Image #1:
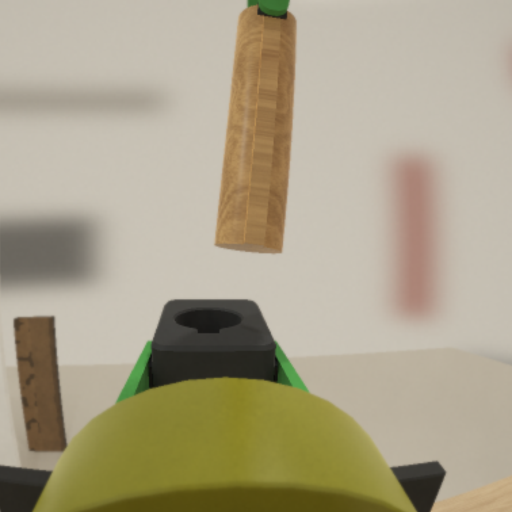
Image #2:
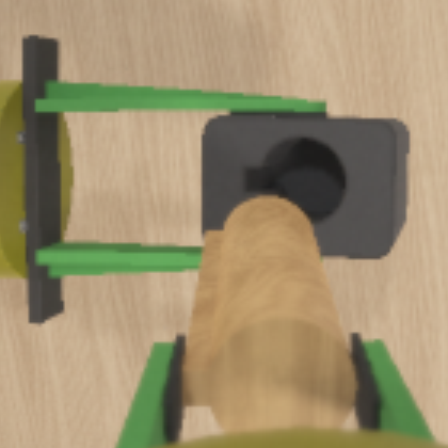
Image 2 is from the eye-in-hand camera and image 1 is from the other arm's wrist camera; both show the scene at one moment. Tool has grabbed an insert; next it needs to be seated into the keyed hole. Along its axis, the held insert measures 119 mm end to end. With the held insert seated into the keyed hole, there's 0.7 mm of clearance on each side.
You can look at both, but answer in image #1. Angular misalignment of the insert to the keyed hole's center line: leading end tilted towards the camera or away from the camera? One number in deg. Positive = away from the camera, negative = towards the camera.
-13

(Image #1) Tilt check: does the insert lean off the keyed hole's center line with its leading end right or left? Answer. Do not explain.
Left

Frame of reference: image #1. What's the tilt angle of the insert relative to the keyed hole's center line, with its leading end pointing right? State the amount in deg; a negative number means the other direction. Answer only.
-5

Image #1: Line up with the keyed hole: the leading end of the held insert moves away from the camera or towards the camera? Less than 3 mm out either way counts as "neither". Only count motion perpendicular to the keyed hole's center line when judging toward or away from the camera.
Away

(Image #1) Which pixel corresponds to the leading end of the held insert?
[248, 248]

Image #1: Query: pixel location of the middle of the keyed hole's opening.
[208, 317]

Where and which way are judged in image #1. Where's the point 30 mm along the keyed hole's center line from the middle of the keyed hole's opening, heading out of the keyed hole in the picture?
[208, 252]

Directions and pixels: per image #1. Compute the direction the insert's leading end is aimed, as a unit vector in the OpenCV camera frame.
[-0.10, 0.99, 0.11]

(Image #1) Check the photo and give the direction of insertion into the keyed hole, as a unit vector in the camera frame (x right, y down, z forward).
[0.00, 0.94, 0.34]

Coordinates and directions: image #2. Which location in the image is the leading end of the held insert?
[267, 241]

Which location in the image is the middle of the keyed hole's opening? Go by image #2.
[301, 181]

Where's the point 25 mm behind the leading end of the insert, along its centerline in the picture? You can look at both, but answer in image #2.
[269, 262]

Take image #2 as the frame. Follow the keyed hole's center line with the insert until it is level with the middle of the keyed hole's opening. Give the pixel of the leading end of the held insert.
[286, 229]

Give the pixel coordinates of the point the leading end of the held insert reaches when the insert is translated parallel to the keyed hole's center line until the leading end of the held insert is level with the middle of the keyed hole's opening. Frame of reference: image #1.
[246, 320]

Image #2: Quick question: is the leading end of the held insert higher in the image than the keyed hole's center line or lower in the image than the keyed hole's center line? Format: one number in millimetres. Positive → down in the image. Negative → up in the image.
16.8

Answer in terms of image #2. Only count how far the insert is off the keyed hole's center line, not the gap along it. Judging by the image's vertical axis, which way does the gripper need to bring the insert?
Up
